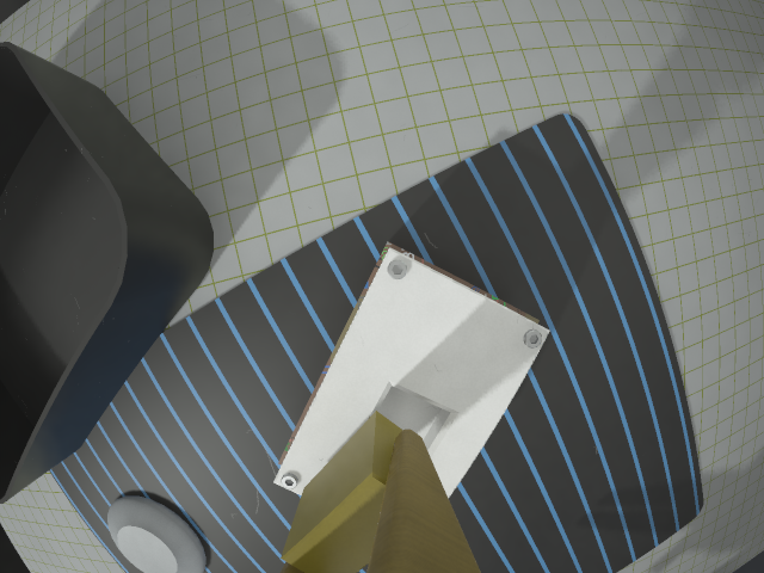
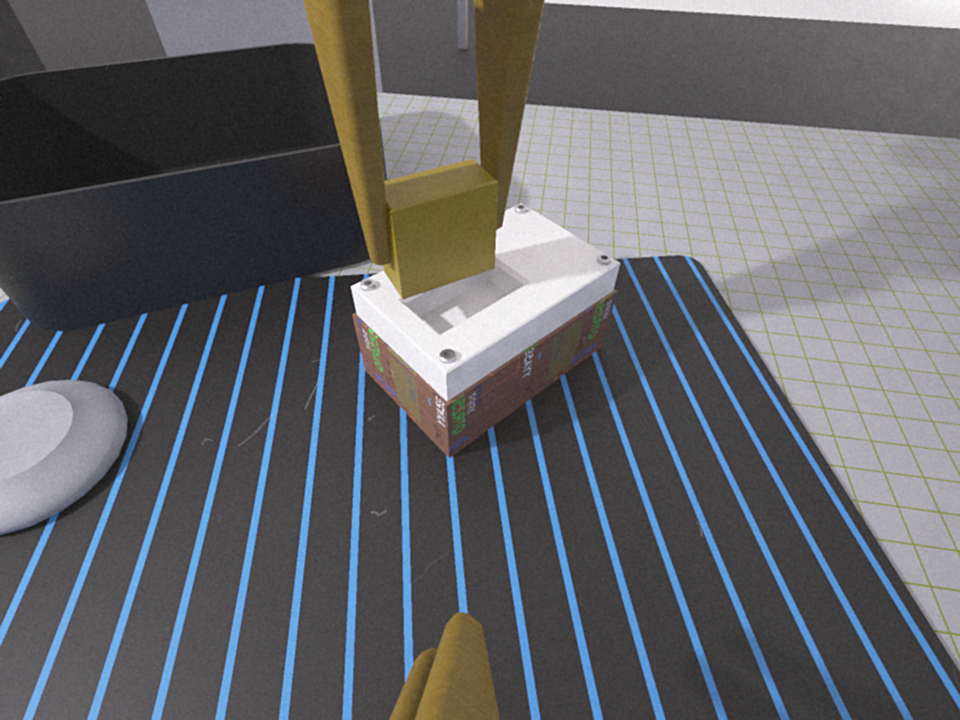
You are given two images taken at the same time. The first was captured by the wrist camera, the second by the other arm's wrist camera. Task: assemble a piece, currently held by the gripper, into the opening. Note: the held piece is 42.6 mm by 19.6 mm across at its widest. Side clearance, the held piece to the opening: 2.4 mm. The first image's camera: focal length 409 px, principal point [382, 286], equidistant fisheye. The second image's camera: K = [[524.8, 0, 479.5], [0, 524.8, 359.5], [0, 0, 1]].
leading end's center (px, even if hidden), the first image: [360, 465]
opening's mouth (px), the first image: [392, 453]
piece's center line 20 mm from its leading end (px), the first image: [356, 497]
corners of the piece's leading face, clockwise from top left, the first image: [376, 412], [416, 441], [345, 511], [307, 486]
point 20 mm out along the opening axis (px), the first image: [392, 481]
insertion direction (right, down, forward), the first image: [0.01, -0.10, 0.99]
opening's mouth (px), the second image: [466, 290]
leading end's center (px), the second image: [439, 271]
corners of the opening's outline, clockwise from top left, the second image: [404, 299], [488, 255], [525, 281], [440, 331]
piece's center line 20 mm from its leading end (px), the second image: [437, 231]
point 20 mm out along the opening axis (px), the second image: [465, 252]
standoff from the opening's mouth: 7.7 mm
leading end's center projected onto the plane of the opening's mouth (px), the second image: [440, 285]
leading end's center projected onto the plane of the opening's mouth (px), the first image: [361, 455]
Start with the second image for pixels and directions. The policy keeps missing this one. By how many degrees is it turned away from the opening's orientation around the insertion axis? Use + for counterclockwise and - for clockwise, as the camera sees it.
-13°
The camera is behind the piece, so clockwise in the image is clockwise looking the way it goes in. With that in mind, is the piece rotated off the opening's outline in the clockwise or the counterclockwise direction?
It's rotated off in the clockwise direction.
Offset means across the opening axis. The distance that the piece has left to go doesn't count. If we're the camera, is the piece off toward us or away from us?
away from us
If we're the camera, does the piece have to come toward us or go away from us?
toward us
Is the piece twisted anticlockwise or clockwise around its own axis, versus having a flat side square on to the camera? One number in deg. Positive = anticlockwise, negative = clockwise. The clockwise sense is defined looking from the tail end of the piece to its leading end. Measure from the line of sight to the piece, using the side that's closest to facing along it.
+24
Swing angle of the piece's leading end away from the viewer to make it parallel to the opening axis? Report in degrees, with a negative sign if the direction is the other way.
0
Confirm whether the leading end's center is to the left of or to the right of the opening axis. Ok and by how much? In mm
11.0 mm left
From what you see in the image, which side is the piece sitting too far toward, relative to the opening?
The left
